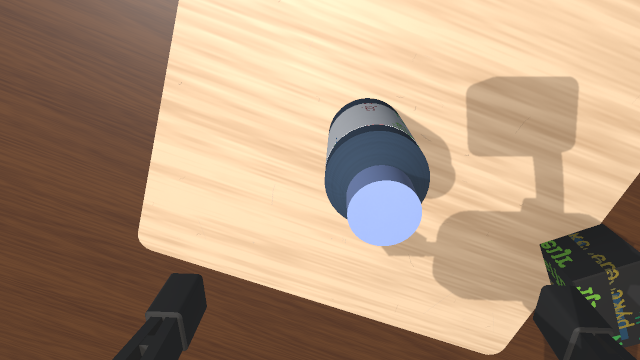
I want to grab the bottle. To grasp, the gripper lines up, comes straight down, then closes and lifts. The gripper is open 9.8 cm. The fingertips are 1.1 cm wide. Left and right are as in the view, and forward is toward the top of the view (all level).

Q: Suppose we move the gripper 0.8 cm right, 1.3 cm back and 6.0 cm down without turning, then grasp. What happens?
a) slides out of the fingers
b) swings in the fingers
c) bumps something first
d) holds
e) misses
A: a

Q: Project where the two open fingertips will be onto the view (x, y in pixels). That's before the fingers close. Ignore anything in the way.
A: (269, 227) and (483, 232)

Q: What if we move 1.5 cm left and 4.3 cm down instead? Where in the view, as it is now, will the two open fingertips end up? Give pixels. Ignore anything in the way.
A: (203, 219) and (444, 225)

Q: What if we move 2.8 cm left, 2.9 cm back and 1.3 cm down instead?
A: (153, 327) and (420, 338)

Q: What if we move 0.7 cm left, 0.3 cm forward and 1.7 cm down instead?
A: (200, 250) and (493, 259)

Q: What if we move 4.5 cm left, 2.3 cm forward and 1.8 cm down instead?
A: (80, 195) and (381, 202)

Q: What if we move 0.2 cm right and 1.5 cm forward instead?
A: (207, 250) and (557, 261)

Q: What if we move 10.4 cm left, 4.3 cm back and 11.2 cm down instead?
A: (110, 222) and (262, 226)
